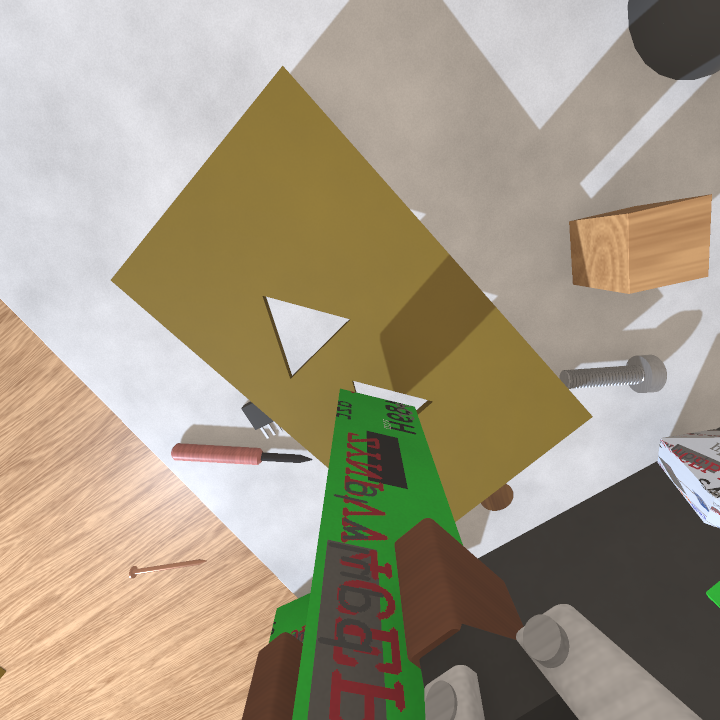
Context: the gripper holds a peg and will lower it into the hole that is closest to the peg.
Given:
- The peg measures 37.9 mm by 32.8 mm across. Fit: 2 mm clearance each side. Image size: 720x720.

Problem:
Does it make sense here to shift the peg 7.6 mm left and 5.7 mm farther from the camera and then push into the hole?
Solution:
Not yet. That move goes the wrong way. Move the peg 7.6 mm right and 5.7 mm farther from the camera. Then slide it straight in.
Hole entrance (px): [386, 412]
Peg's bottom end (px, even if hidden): [371, 416]
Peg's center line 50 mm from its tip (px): [375, 475]
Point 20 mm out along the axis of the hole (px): [388, 430]
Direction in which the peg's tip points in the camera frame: [0.00, -0.29, 0.96]
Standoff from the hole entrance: 14.3 mm
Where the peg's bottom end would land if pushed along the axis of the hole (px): [370, 404]
